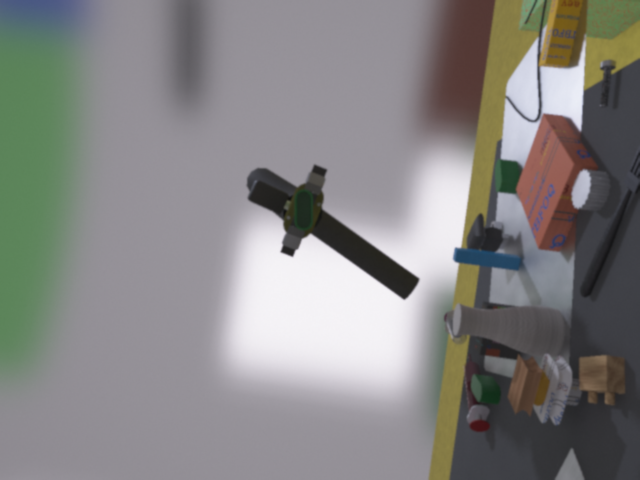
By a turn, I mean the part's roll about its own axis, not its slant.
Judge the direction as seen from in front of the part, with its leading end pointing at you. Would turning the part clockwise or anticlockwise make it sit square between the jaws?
clockwise
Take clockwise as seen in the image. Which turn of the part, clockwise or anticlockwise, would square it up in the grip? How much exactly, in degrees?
clockwise, 21°
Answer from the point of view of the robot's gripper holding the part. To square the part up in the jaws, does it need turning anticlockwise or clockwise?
anticlockwise
